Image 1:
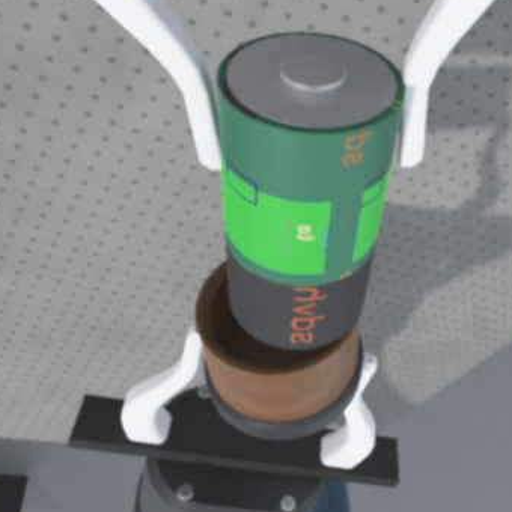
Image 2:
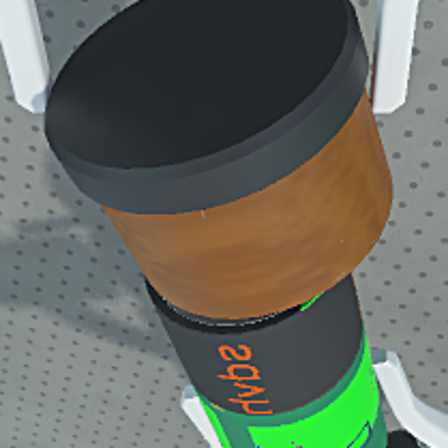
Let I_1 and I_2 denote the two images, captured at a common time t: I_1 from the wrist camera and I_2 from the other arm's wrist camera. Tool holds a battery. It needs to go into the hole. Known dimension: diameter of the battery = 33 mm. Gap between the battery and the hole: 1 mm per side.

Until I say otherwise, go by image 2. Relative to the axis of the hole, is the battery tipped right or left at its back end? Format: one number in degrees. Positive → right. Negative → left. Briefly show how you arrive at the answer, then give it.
Tip at (242, 248)
50 mm back along its center line: (298, 411)
If it were straight, that would be at (320, 407)
The difference has a component of 22.1 px left
At about 5.04 px/mm, that's 22.1 / 5.04 = 4.4 mm
Its back end leans asin(4.4 / 50) = 5° that way, so its tip points right
Answer: -5
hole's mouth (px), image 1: (278, 301)
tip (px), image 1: (297, 291)
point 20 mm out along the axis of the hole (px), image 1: (272, 248)
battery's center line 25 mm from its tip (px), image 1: (302, 220)
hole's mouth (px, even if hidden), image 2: (262, 207)
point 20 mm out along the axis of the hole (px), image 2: (297, 285)
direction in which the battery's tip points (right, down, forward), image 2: [-0.20, -0.73, -0.65]
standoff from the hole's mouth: 6.2 mm
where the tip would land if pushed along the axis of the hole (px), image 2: (229, 222)
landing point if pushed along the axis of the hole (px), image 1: (298, 307)
